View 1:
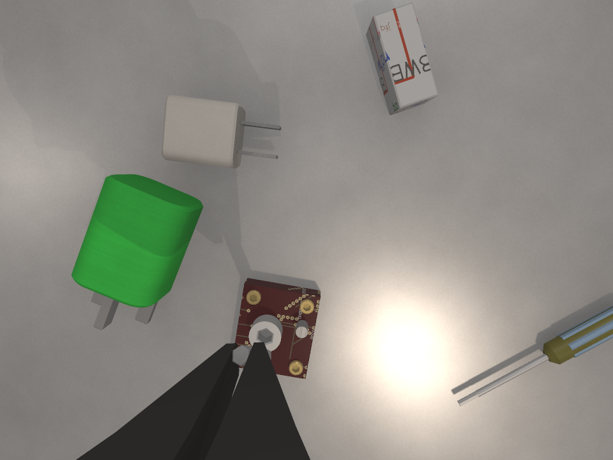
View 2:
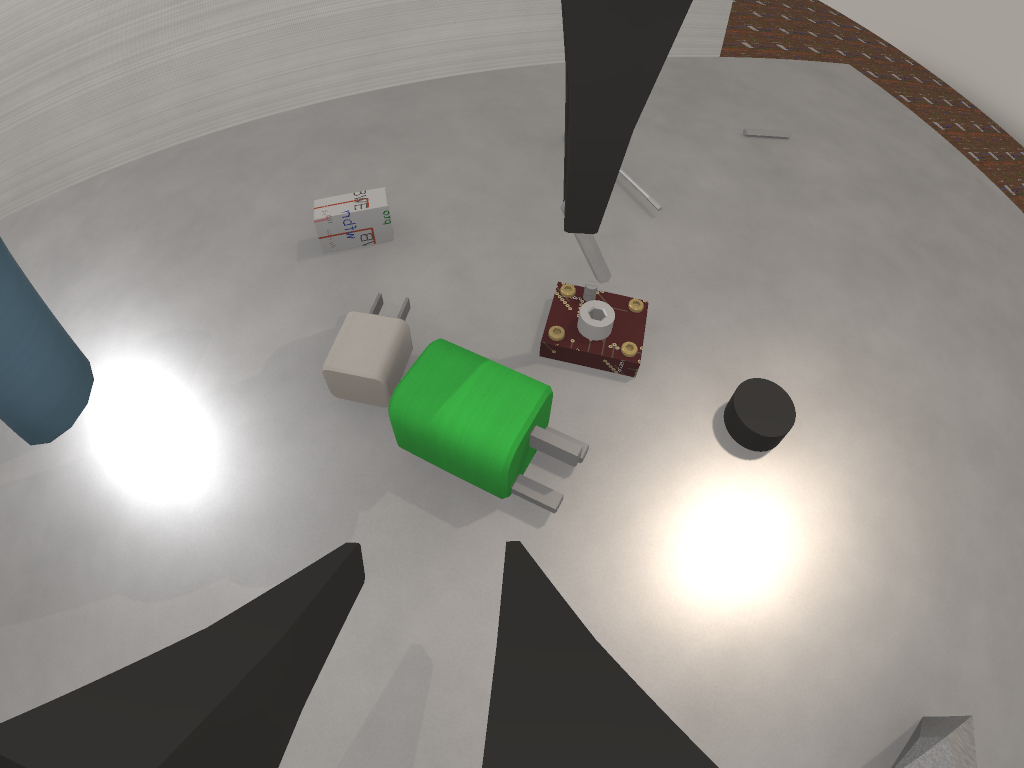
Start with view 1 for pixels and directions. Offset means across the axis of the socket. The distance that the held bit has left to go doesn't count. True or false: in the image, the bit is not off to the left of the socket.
True
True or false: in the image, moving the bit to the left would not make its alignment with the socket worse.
True
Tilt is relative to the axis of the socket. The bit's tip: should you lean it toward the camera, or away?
toward
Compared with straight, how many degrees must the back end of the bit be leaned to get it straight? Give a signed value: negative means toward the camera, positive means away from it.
+24°
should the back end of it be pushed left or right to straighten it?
right
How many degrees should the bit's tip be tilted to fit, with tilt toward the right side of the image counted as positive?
-10°
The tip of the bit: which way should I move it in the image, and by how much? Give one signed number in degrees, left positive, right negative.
10°
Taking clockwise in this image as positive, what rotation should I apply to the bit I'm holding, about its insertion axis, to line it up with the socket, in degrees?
+13°
